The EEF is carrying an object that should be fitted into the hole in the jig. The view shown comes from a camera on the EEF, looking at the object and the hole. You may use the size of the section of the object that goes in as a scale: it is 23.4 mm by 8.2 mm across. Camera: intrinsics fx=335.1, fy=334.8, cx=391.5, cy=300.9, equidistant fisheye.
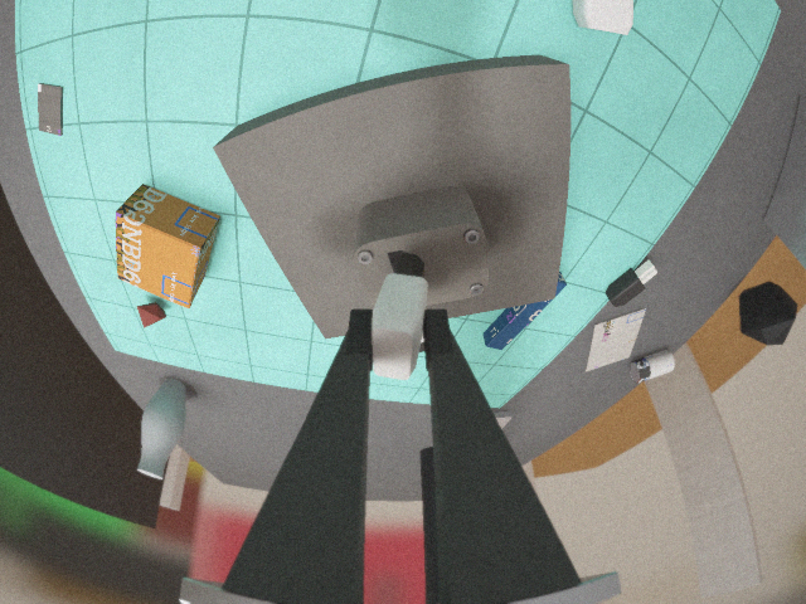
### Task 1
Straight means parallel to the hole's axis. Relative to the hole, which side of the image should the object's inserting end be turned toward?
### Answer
Left

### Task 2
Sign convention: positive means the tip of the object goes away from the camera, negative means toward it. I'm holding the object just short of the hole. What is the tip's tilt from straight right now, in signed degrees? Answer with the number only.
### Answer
8

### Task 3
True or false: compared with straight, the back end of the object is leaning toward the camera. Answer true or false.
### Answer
true

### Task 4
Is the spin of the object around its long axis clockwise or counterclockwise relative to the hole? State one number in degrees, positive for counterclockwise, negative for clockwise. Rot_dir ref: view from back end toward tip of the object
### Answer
-14

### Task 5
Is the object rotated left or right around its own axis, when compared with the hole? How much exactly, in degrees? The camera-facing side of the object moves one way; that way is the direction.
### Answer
right, 14°
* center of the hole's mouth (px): (406, 274)
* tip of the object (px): (412, 279)
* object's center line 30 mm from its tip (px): (397, 336)
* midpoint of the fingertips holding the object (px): (398, 318)
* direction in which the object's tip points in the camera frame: [0.20, -0.63, 0.75]
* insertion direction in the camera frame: [-0.02, -0.73, 0.68]
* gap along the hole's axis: 4.2 mm
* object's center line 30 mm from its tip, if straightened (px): (418, 345)
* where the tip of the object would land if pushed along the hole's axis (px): (411, 272)
